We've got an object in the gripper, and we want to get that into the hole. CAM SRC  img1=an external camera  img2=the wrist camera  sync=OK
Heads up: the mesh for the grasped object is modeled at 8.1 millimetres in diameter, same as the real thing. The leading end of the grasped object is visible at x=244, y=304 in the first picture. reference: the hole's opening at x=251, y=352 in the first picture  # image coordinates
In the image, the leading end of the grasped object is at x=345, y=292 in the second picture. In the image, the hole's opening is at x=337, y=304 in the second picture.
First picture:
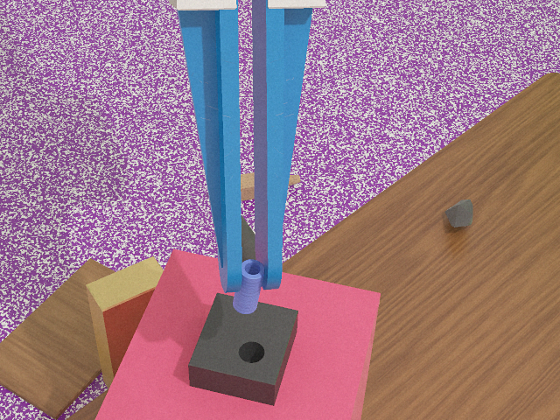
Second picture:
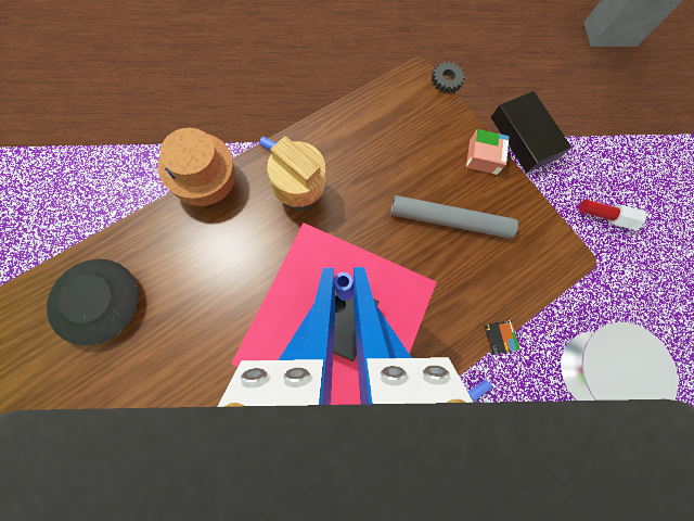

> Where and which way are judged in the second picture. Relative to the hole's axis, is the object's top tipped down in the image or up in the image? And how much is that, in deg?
2.9° up
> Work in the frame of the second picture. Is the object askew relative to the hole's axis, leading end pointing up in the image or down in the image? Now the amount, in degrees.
2.9° down
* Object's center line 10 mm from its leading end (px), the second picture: x=344, y=286
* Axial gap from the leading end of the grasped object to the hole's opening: 29 mm
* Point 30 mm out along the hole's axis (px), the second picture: x=340, y=293
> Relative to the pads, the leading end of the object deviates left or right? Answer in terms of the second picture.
Right
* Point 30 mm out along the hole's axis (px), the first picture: x=252, y=298
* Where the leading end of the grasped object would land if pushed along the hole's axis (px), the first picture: x=245, y=355
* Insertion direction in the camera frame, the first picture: [-0.03, 0.70, 0.71]
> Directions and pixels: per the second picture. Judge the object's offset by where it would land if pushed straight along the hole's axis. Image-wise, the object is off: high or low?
High
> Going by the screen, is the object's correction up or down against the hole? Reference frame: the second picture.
The correction is down on the screen.
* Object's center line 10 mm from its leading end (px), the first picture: x=248, y=285
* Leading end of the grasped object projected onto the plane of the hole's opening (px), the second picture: x=342, y=302
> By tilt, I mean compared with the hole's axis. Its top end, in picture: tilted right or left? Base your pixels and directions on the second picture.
left
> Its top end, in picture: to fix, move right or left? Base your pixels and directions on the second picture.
right
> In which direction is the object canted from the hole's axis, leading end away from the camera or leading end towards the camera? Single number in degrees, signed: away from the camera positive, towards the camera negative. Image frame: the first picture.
1.9
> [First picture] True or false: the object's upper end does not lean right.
false
